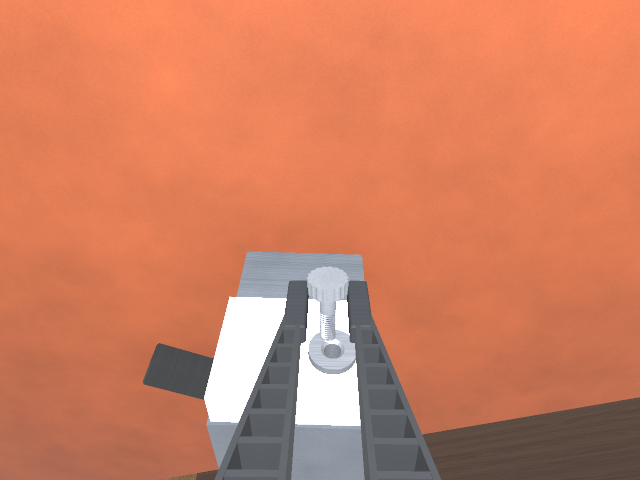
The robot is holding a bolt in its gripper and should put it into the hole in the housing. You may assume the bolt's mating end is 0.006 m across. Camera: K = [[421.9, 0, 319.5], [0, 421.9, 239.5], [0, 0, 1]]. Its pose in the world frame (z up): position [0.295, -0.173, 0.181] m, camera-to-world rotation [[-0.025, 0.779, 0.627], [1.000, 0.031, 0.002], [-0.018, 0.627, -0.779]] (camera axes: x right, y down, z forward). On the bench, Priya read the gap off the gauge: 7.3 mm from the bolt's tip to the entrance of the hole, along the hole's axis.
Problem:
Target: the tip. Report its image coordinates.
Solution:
[327, 336]

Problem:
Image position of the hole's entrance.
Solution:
[332, 348]

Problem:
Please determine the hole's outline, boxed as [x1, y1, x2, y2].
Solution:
[324, 341, 341, 355]

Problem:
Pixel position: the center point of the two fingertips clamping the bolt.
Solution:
[327, 288]

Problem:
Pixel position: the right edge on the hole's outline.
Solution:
[341, 349]

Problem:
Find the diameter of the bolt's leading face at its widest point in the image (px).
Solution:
15 px

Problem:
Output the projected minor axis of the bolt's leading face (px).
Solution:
11 px

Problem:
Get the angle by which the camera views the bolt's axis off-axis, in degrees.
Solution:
48°

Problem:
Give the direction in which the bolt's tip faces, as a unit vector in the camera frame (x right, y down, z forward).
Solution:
[0.01, 0.87, 0.49]

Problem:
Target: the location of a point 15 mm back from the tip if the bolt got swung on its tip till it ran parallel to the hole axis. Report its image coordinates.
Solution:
[329, 309]

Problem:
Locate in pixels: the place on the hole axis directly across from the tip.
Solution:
[333, 336]

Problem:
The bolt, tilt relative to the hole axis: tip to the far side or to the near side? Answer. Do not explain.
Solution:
near side

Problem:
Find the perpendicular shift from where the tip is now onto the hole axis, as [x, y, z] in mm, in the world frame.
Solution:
[0.0, 2.2, -0.2]

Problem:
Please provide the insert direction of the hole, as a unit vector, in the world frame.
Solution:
[1.00, 0.00, 0.00]

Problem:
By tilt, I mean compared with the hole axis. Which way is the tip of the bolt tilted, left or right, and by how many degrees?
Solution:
Right, 3 degrees

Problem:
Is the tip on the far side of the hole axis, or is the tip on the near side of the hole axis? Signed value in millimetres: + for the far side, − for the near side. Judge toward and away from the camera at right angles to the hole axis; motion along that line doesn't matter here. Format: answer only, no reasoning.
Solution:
0

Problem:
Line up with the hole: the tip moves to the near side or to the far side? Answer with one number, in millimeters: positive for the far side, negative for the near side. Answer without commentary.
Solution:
0
